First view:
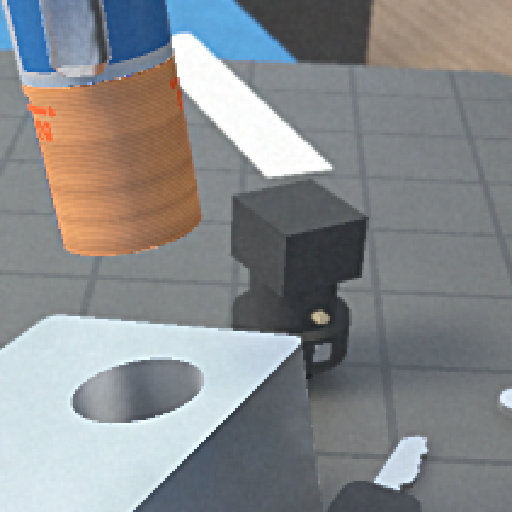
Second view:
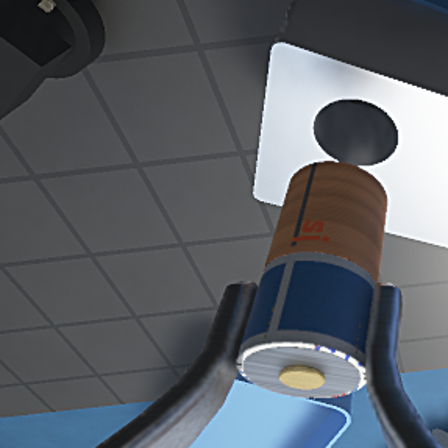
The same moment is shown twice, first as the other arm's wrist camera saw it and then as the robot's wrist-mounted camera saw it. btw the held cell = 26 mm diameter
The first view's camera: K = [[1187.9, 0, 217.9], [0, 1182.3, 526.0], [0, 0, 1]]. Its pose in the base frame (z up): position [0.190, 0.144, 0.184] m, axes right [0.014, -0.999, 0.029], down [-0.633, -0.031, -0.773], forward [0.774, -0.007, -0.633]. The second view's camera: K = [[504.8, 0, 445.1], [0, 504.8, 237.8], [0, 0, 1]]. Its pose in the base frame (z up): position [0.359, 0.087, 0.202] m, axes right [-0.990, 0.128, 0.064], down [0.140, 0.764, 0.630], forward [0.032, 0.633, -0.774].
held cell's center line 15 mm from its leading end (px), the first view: (114, 146)
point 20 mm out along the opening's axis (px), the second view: (347, 179)
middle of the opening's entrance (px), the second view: (356, 134)
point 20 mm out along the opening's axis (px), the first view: (117, 294)
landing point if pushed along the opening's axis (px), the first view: (163, 387)
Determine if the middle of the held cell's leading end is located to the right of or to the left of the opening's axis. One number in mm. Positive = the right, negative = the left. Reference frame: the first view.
5
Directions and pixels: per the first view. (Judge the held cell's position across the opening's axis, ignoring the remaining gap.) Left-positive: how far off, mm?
-5 mm
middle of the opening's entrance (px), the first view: (137, 389)
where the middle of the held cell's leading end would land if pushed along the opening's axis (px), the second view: (354, 121)
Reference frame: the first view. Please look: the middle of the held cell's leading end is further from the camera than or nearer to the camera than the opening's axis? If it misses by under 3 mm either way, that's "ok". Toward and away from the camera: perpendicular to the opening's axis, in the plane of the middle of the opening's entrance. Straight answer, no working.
ok
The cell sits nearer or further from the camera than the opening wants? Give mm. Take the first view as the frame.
Nearer, 2 mm.
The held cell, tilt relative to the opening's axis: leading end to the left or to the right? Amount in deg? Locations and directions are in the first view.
0 deg
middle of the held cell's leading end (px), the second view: (338, 196)
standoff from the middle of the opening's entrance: 32 mm
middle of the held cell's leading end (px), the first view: (131, 229)
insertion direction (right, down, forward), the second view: [0.01, -0.77, 0.64]
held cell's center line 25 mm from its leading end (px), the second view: (323, 273)
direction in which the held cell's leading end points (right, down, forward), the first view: [0.16, 0.82, 0.54]
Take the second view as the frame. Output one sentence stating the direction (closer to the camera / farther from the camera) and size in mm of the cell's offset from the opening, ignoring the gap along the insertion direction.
The cell is 5 mm closer to the camera.
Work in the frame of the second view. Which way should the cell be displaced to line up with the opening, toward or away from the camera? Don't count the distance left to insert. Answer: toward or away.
away
